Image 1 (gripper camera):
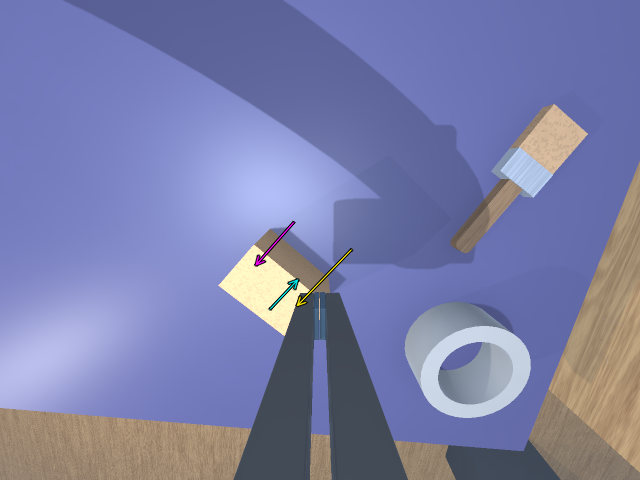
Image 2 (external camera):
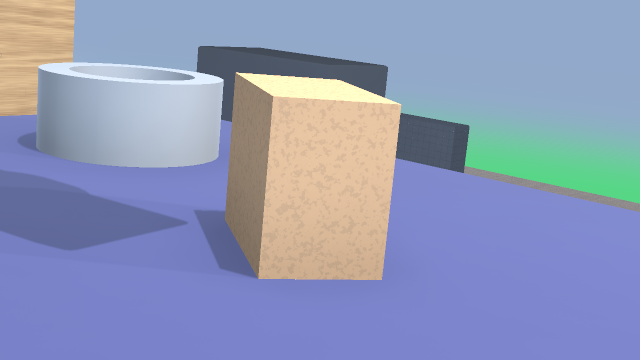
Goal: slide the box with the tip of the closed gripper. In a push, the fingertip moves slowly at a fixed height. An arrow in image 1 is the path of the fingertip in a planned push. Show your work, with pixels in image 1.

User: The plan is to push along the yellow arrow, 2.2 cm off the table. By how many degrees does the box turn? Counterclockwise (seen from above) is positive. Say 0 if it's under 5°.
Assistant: Center of mass: [281, 281]
Path: [351, 249] to [297, 305]
Looking along the push, its line passes 3.2 cm left of the center of mass.
Pushing on the left turns it clockwise.
Answer: -48
